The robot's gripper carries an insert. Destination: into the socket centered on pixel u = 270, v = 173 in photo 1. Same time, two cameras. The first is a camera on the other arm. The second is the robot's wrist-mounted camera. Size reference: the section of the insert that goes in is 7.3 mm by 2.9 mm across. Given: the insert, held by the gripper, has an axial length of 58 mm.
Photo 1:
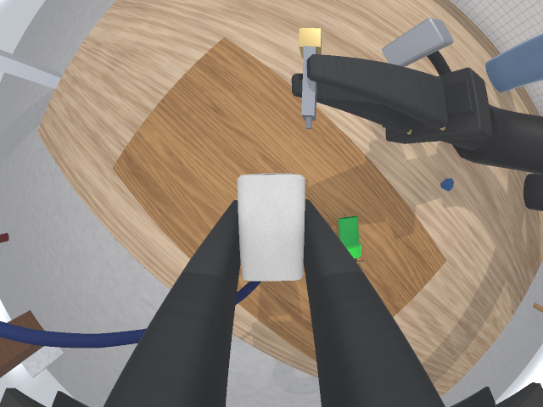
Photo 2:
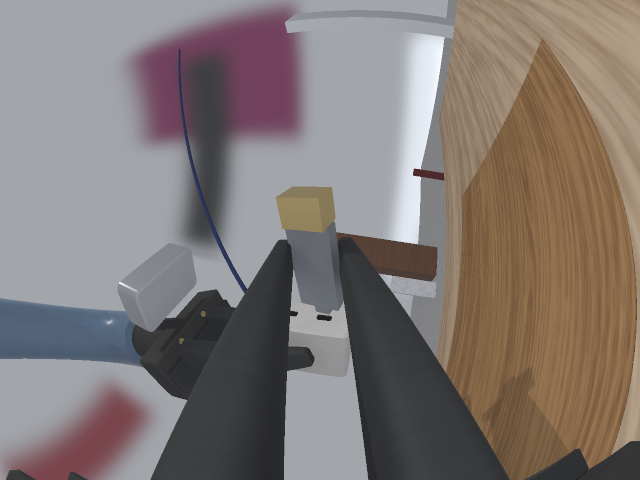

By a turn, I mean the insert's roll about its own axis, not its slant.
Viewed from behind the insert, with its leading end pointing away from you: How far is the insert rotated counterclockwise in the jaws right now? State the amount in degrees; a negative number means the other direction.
-27
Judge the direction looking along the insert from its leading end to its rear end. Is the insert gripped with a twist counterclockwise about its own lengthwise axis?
Yes
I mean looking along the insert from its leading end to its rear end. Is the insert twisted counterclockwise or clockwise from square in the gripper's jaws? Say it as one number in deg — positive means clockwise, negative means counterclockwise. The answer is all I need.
-27
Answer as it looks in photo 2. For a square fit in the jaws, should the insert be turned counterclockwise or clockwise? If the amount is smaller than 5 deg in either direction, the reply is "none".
Counterclockwise
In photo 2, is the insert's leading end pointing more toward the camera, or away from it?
Away
